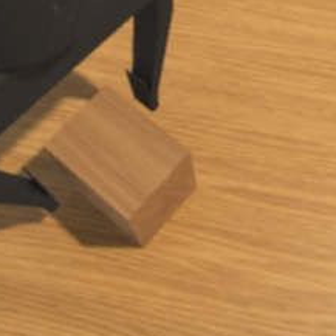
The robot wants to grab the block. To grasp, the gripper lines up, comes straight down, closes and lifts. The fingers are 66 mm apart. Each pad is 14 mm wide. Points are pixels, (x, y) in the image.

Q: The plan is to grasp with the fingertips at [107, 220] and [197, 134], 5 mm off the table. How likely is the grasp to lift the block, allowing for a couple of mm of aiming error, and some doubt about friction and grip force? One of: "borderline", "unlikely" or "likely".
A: borderline
